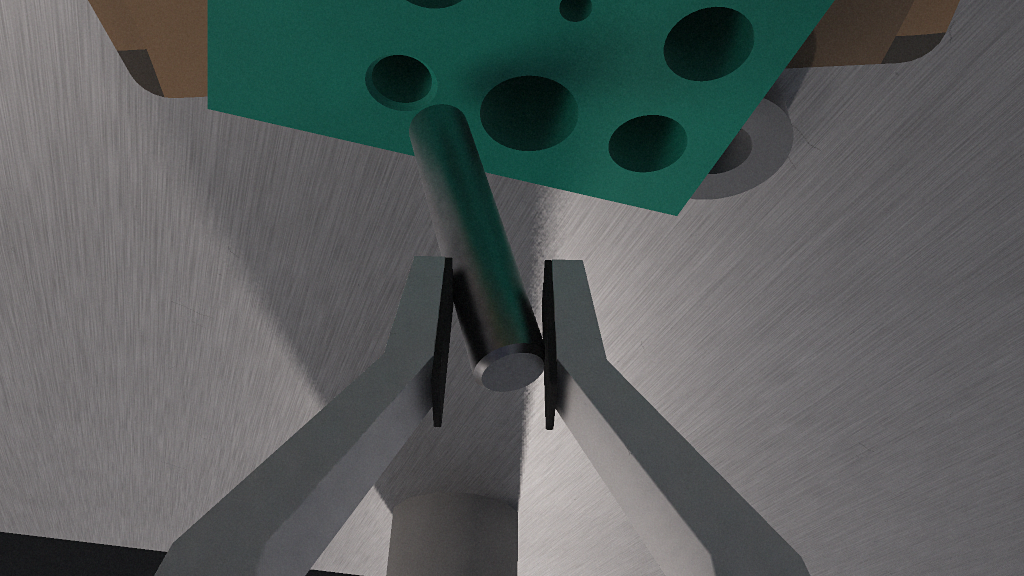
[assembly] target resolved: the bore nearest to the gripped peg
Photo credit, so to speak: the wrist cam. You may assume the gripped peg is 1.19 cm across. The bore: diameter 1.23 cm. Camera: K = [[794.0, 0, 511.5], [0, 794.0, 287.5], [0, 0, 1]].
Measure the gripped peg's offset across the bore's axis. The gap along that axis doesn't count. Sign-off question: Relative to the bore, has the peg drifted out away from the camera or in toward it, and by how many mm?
Out away from the camera, 1.7 mm

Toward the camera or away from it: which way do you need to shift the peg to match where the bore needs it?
Toward

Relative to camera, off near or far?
Far

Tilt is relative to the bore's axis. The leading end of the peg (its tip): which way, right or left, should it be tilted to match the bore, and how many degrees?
Right, 14°

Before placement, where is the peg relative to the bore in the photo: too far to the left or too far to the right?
It's too far to the right.

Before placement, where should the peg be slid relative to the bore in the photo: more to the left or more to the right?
It should be slid more to the left.

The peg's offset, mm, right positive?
8.2 mm

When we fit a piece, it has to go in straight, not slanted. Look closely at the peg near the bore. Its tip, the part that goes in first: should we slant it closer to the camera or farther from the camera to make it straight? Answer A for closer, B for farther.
A
